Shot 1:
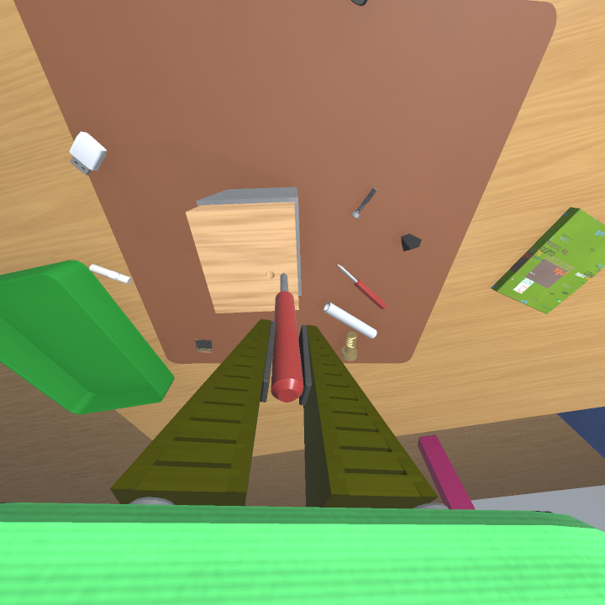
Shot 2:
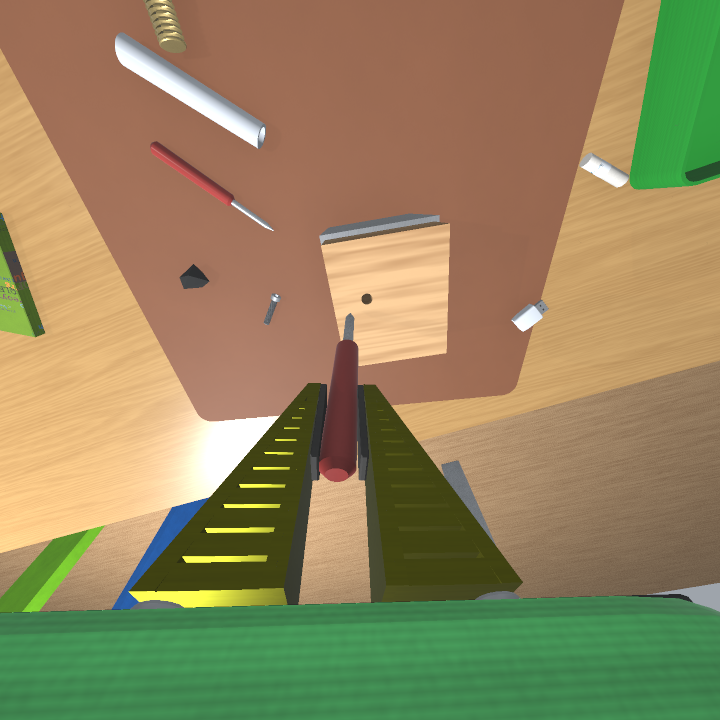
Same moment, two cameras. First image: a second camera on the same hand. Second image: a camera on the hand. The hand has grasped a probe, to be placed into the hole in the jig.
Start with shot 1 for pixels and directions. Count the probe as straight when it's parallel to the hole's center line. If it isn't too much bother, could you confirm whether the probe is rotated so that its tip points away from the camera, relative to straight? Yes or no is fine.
Yes

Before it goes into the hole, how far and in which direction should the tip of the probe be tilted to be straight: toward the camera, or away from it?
3.9° toward the camera

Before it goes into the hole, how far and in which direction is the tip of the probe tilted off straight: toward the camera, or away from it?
3.9° away from the camera

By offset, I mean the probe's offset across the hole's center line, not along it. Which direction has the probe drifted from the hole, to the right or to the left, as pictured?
It has drifted to the right.

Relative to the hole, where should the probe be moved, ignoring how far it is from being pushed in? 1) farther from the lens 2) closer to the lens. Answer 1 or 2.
1

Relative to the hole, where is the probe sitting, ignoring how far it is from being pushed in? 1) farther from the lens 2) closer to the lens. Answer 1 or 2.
2

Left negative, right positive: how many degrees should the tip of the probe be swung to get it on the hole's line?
2.2°

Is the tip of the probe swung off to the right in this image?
No.

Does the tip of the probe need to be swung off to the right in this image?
Yes.
